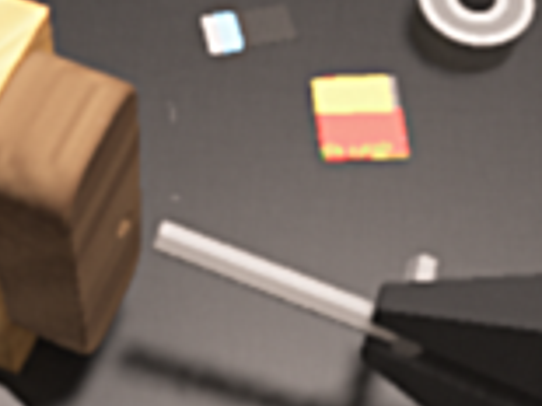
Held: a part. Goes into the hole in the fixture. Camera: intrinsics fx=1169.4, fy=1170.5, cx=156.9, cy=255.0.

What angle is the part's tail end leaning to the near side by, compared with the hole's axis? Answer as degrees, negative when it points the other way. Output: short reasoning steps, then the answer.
If it were straight, the part would be seen about 79° from end-on
It's seen about 89° from end-on
Its tail end leans 89 - 79 = 10° to the far side, so its tip points to the near side
Answer: -10
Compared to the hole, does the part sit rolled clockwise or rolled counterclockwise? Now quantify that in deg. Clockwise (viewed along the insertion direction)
Can't tell exactly from this view: probably between 22° clockwise and 29° counterclockwise. I'd look again from closer, or from another side.
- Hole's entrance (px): (125, 222)
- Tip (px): (157, 235)
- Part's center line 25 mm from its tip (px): (253, 273)
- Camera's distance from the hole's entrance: 28.5 cm
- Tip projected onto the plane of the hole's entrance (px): (125, 222)
